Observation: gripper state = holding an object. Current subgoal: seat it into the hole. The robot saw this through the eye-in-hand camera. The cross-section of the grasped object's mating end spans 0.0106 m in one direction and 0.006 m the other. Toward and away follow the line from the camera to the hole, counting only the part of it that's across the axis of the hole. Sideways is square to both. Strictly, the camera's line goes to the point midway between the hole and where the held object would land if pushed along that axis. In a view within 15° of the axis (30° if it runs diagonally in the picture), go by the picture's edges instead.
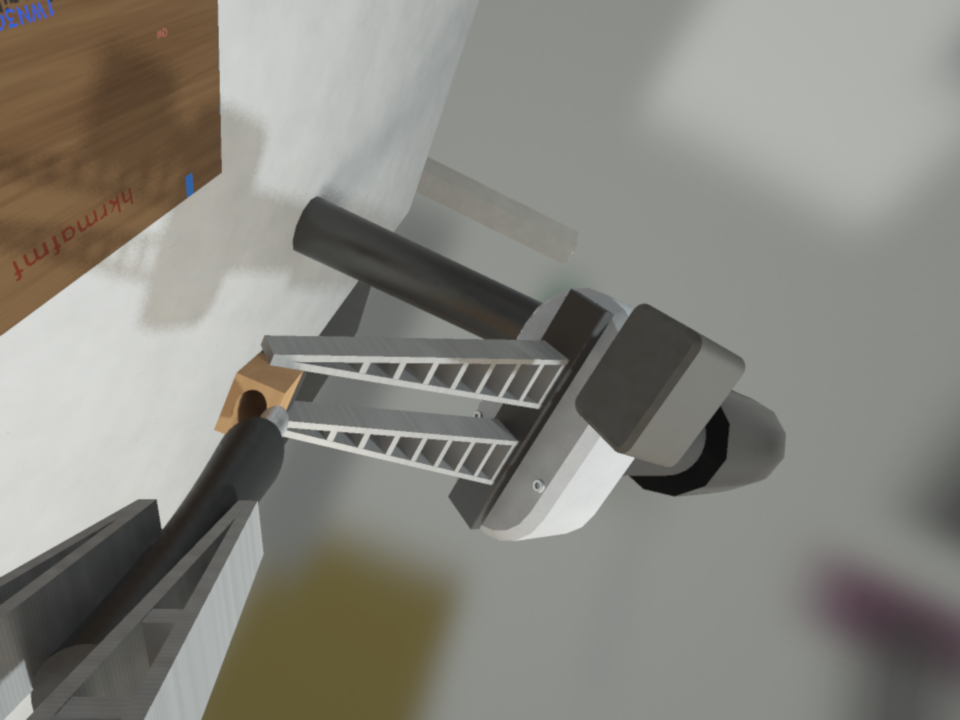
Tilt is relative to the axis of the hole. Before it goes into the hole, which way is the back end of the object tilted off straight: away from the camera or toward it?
The back end is tilted 8° away from the camera.

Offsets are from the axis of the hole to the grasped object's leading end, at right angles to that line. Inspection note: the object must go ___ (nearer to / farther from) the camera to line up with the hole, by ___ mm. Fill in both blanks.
Farther from, 5.0 mm

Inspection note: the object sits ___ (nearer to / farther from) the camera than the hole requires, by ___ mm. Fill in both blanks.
Nearer to, 5.0 mm

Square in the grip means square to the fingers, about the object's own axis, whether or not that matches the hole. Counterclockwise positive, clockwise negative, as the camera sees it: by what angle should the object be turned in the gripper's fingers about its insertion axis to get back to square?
29°

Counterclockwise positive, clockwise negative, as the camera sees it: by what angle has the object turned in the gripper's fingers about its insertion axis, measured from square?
-29°

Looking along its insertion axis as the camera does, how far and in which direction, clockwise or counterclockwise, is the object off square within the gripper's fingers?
It's 29° clockwise off square in the fingers.

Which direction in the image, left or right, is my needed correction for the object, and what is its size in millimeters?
Left, 5.6 mm
